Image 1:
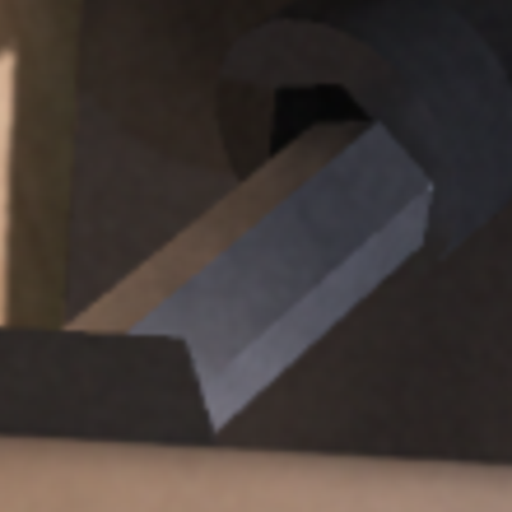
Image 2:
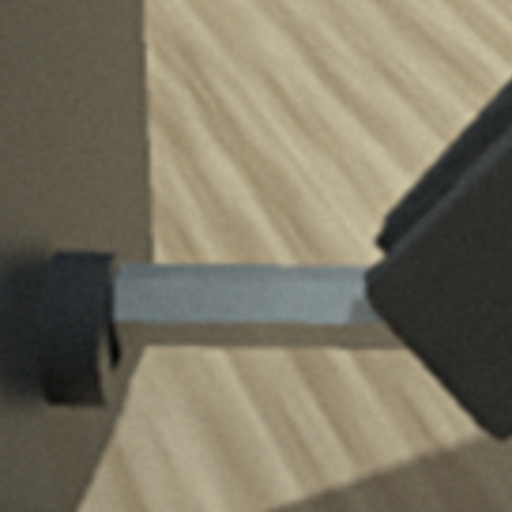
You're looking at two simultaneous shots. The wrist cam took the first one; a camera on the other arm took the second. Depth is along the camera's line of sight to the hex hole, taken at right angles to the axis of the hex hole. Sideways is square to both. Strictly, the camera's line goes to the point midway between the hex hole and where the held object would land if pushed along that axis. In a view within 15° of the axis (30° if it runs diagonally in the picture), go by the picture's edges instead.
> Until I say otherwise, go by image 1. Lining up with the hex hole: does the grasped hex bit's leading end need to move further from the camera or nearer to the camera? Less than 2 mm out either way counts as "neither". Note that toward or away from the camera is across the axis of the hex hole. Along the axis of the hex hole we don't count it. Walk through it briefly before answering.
Image 1: tip at (374, 178), hex hole at (332, 152)
Image 2: tip at (117, 304), hex hole at (115, 330)
Let g be the gap along the axis, d the offset away from image 1's camera, and s the offset downward in image 1
s ≈ 2.1 mm
In image 1 it looks -0.8 mm out along the axis: 0.74 g + 0.67 d - 0.01 s = -0.8
In image 2 it looks 0.0 mm out along the axis: 0.98 g + 0.19 d + 0.03 s = 0.0
Solving: g = 0.2 mm, d = -1.4 mm
Final answer: neither
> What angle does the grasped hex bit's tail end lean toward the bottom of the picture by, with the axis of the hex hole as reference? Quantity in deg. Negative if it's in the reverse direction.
2
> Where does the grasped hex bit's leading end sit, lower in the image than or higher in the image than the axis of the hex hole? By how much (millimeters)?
2.1 mm lower
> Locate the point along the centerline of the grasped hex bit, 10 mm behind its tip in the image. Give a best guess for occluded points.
(252, 283)
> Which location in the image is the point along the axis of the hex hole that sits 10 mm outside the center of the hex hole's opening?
(203, 250)
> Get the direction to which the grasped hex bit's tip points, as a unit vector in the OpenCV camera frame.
[0.67, -0.39, 0.63]
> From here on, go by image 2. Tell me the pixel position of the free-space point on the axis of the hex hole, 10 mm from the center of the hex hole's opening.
(225, 336)
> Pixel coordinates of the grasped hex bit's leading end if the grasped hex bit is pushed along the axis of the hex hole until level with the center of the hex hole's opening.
(114, 304)
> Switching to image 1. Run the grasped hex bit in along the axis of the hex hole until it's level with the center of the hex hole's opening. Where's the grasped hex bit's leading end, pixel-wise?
(377, 176)
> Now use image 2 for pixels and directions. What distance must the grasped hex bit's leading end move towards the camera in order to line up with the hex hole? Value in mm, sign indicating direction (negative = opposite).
-1.1
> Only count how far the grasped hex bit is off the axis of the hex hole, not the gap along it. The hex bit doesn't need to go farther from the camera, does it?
Yes, it does.
